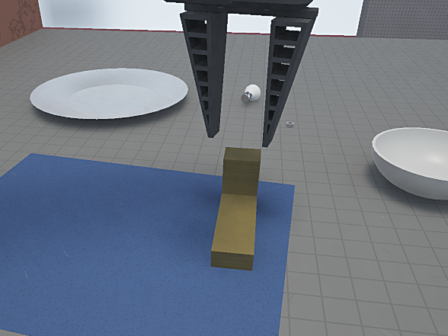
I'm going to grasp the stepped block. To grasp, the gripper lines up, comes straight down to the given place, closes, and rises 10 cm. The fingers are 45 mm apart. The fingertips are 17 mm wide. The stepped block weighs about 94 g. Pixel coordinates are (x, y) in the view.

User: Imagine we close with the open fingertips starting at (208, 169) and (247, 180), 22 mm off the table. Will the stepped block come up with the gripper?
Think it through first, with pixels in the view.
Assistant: Way in: a finger hits the stepped block at (250, 156).
Answer: No
